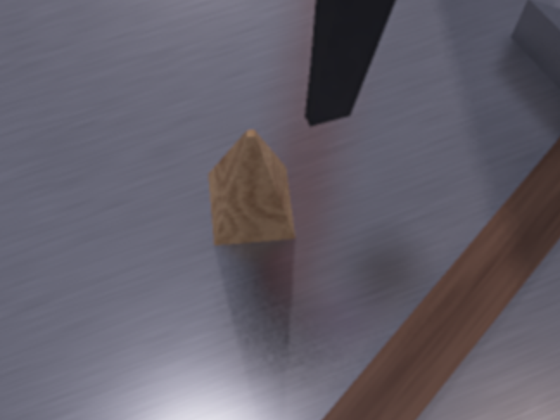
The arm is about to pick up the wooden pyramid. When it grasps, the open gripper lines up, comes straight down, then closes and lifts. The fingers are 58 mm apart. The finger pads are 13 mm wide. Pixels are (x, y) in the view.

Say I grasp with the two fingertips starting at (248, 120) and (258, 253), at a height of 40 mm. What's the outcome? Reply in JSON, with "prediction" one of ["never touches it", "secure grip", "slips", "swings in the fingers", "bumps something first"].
{"prediction": "secure grip"}
